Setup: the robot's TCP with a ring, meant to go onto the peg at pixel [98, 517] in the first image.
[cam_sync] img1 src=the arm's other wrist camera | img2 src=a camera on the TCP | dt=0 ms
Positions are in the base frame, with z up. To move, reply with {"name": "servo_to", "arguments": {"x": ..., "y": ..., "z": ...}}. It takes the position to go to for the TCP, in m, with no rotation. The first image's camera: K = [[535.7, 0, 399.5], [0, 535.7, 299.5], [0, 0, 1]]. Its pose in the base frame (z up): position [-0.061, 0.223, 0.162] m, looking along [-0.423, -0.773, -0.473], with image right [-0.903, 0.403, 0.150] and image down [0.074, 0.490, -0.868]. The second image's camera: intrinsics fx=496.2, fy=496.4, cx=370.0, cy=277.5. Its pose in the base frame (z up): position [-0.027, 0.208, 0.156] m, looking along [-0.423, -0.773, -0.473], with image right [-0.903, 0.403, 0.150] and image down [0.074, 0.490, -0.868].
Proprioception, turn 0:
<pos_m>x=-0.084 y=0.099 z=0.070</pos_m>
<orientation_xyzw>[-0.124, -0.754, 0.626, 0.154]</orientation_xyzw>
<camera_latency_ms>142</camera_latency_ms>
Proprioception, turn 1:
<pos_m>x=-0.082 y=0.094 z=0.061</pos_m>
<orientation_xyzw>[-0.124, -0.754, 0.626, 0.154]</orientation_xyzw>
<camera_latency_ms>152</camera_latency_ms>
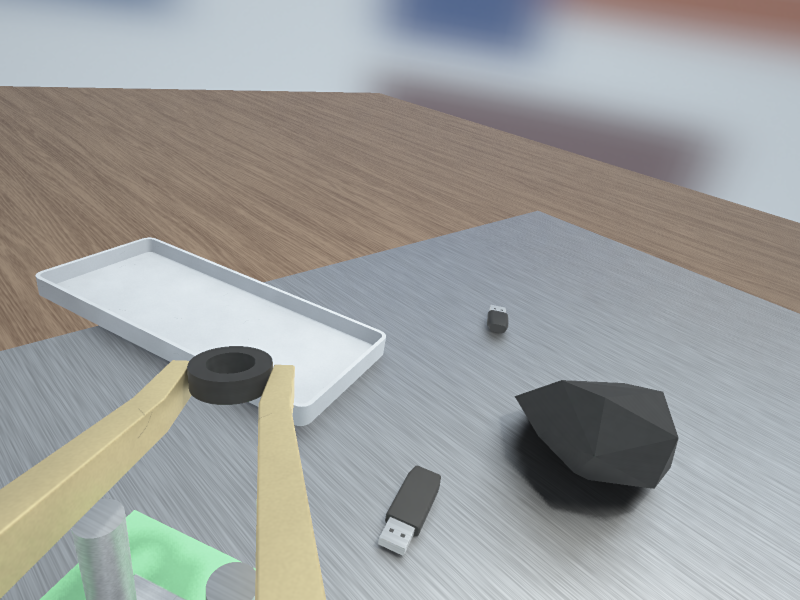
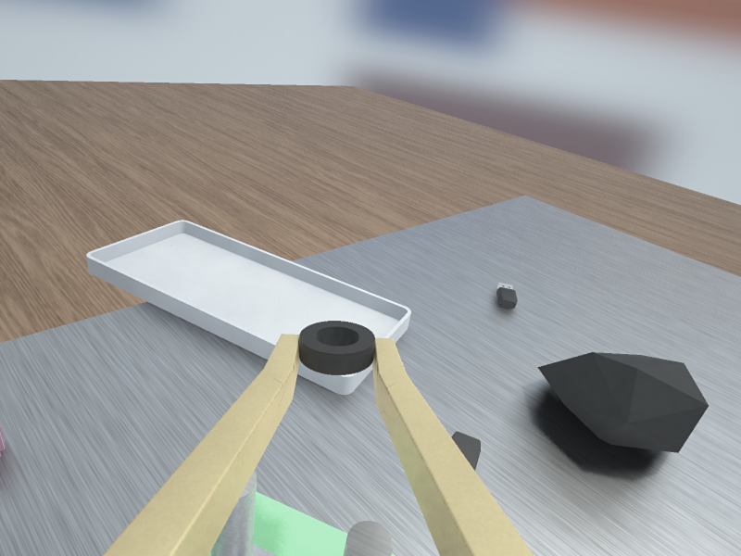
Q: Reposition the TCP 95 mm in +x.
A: {"name": "servo_to", "arguments": {"x": 0.013, "y": 0.094, "z": 0.061}}

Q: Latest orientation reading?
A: [-0.124, -0.754, 0.626, 0.154]

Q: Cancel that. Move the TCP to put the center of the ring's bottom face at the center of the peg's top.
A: {"name": "servo_to", "arguments": {"x": -0.047, "y": 0.116, "z": 0.043}}
